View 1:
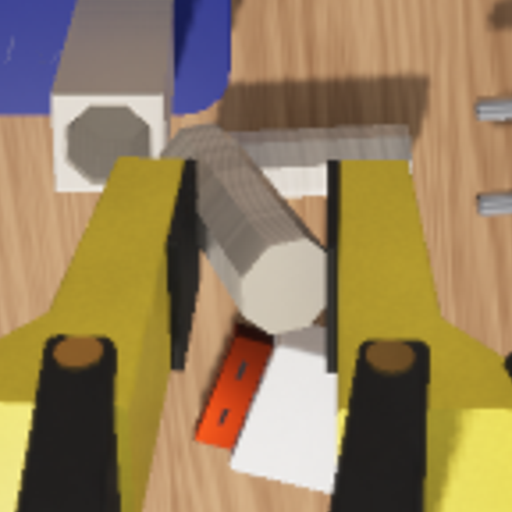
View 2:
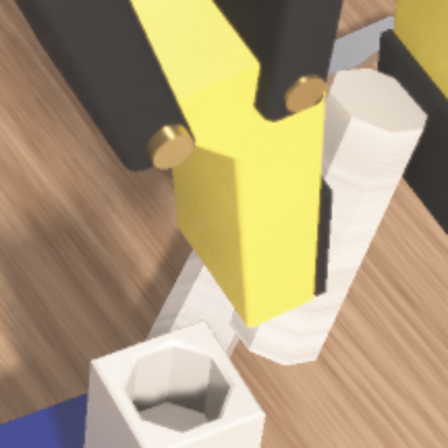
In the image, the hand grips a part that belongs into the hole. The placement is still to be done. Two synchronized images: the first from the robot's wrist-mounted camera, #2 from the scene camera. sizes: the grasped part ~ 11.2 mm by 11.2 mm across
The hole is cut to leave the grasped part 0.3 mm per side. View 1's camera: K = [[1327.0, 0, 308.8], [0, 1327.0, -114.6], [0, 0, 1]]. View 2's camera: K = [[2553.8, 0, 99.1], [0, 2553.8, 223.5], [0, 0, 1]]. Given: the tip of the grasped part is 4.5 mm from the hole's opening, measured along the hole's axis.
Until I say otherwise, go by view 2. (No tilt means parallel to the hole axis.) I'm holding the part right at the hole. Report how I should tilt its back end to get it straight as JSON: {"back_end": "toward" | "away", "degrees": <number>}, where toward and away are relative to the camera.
{"back_end": "toward", "degrees": 15}
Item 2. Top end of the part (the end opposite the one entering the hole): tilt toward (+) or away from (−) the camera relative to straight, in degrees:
-15°
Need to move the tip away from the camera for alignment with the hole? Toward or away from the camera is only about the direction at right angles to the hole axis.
no
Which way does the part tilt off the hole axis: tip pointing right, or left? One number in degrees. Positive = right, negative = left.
-12
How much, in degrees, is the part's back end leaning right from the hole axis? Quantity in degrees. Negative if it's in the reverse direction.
12
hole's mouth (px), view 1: (108, 143)
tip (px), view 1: (198, 162)
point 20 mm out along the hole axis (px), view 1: (95, 221)
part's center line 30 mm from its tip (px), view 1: (272, 264)
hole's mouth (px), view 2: (177, 385)
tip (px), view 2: (276, 331)
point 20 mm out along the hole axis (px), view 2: (190, 283)
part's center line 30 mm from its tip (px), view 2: (363, 137)
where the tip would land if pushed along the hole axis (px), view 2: (272, 353)
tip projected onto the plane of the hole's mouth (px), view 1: (199, 146)
